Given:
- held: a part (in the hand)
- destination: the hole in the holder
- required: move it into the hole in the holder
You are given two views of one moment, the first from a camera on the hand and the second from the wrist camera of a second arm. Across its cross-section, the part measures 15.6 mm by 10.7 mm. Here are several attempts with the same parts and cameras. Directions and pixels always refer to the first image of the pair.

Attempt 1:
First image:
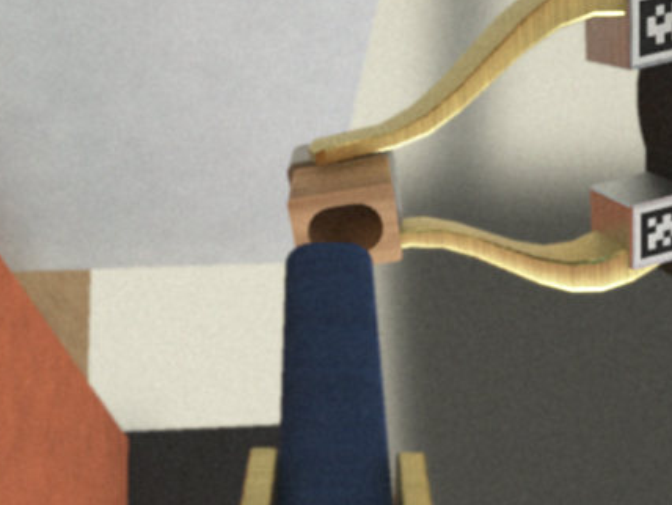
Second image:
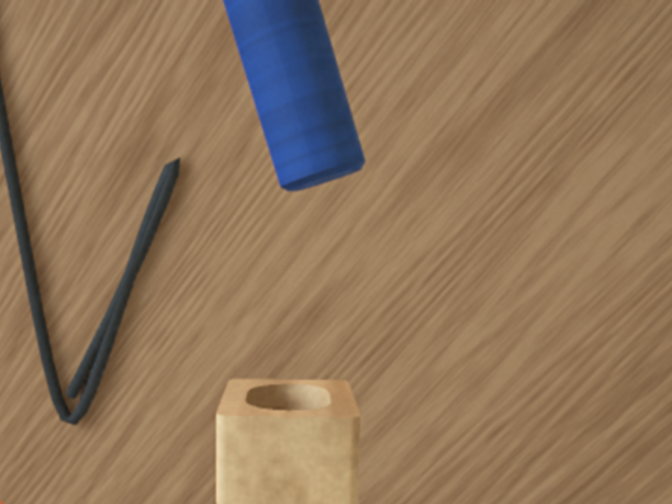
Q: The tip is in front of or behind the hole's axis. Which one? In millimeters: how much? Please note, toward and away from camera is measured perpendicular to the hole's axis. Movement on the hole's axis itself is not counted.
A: in front, 4 mm
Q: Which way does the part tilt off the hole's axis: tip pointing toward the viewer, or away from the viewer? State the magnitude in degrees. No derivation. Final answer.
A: toward, 18°
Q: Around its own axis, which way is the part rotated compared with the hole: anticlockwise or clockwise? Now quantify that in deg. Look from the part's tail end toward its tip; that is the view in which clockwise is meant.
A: clockwise, 10°
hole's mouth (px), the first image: [345, 230]

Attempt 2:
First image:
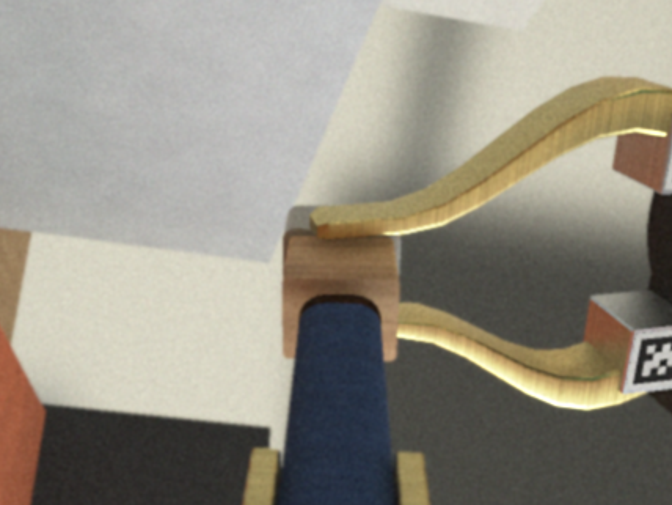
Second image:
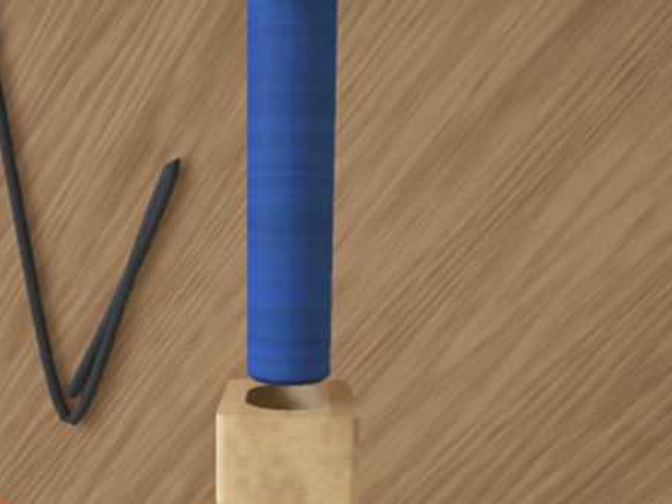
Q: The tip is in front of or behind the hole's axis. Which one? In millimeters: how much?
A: 0 mm
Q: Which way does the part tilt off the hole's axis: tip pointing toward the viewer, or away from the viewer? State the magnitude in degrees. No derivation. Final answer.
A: 0°
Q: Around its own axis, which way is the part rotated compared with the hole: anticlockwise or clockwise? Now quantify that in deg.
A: 0°
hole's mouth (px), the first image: [339, 320]

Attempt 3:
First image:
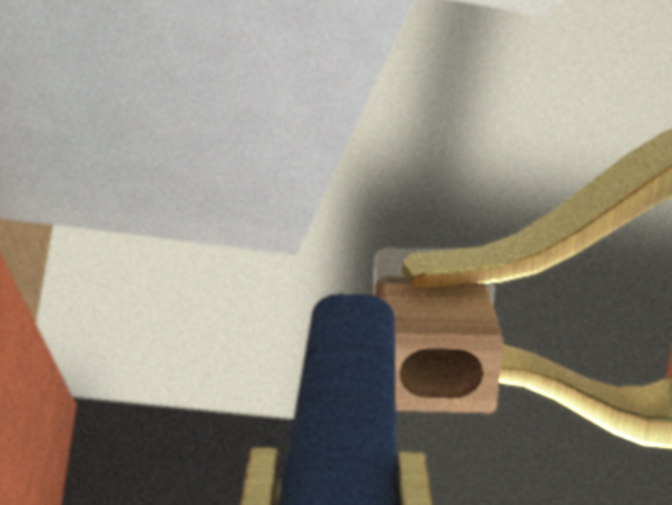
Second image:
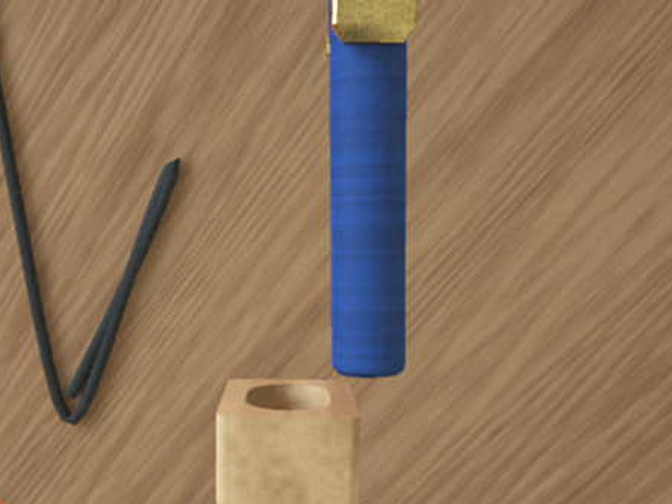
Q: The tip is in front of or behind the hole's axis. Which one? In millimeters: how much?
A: in front, 14 mm
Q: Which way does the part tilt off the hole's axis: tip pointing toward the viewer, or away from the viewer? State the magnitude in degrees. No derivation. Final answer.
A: toward, 1°
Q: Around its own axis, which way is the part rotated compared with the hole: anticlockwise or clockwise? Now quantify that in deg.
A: clockwise, 1°
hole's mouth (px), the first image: [441, 373]

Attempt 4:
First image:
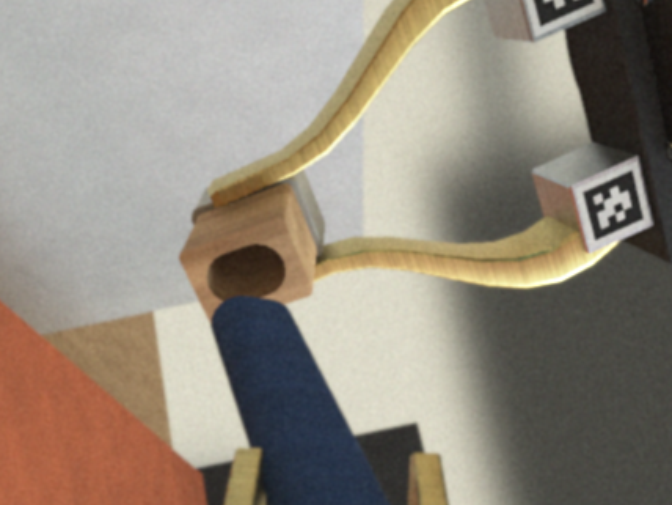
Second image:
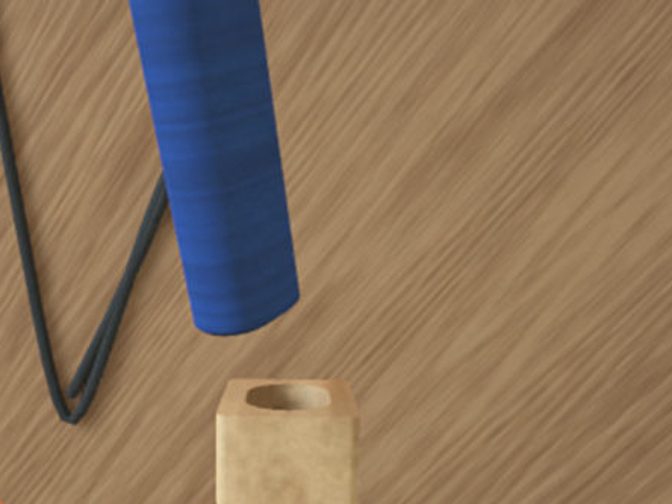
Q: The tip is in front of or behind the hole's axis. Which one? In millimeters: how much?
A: behind, 4 mm
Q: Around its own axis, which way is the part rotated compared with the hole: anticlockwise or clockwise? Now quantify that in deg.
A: clockwise, 37°
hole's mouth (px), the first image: [246, 274]

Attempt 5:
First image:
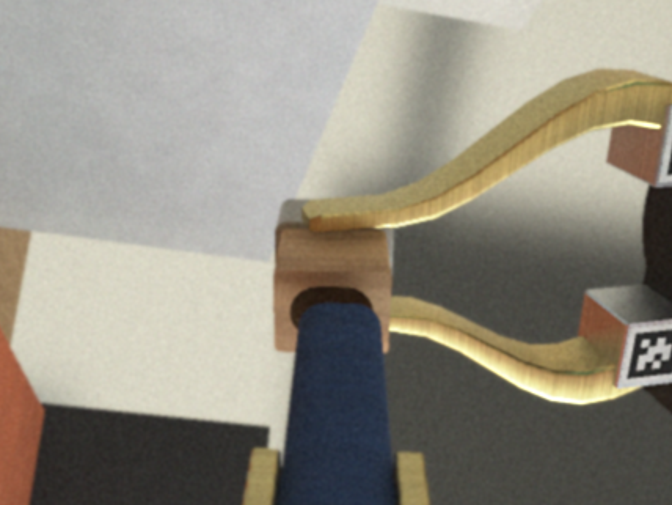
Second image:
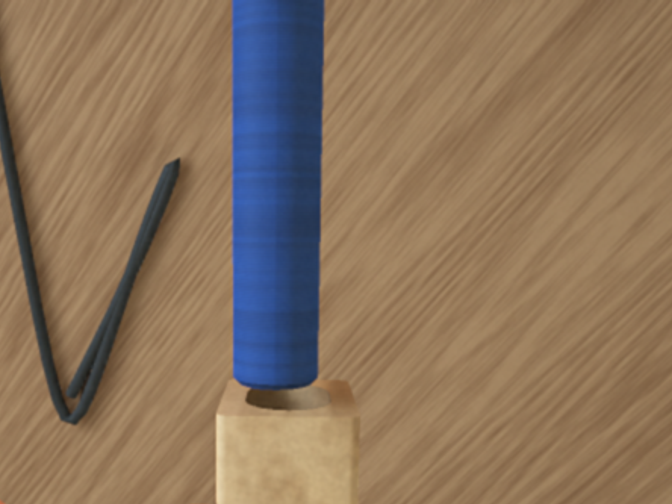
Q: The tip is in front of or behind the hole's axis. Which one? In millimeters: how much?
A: behind, 2 mm
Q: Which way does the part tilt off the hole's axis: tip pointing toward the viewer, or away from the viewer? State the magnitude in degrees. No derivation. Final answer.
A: 0°
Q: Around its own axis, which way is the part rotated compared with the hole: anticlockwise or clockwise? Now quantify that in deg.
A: 0°
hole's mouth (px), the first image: [331, 313]
